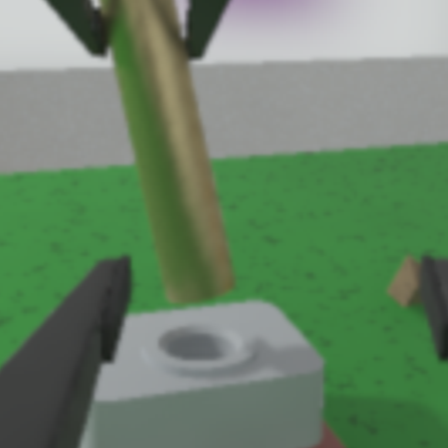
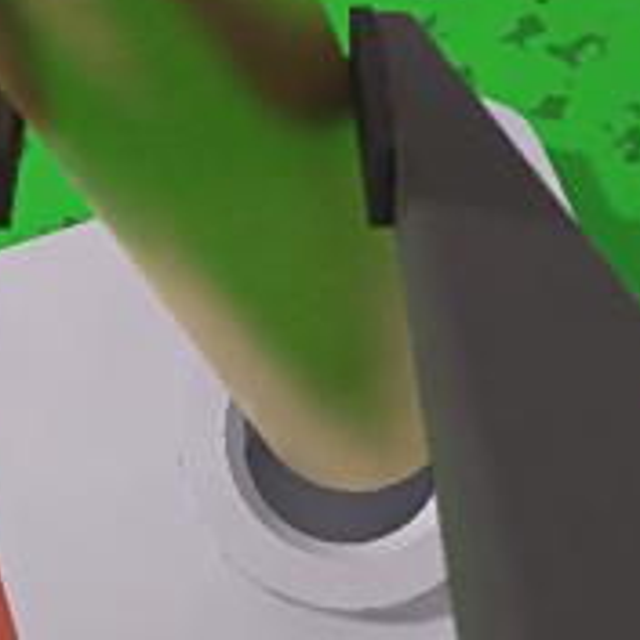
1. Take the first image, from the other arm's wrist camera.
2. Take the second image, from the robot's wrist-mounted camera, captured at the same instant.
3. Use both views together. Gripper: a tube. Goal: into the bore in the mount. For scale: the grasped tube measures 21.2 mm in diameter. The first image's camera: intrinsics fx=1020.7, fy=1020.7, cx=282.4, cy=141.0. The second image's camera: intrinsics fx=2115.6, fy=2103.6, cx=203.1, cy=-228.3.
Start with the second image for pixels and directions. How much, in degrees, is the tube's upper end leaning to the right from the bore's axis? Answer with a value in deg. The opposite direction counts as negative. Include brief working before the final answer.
Bottom at (356, 380)
50 mm back along its center line: (259, 206)
If it were straight, that would be at (398, 201)
The difference has a component of 134.1 px to the left
At about 12.8 px/mm, that's 134.1 / 12.8 = 10.5 mm
Its upper end leans asin(10.5 / 50) = 12° that way, so its bottom points to the right
Final answer: -12

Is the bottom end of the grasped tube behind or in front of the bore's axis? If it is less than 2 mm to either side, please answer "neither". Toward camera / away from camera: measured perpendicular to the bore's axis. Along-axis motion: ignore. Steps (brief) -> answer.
The second image: bottom at (356, 380), bore at (345, 434)
The first image: bottom at (201, 288), bore at (200, 342)
Let g be the gap along the axis, d the offset away from the second image's camera, and s the offset to the right in the second image
s ≈ -0.2 mm
In the second image it looks 5.2 mm out along the axis: 0.26 g + 0.97 d = 5.2
In the first image it looks 15.6 mm out along the axis: 0.91 g + 0.4 d - 0.13 s = 15.6
Solving: g = 16.7 mm, d = 0.9 mm
Final answer: neither
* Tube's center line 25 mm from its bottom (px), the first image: (183, 209)
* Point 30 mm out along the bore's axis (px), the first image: (201, 247)
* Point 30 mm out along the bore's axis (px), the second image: (365, 350)
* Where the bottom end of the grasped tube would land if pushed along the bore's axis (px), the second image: (345, 425)
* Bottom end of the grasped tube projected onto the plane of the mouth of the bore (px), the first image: (200, 341)
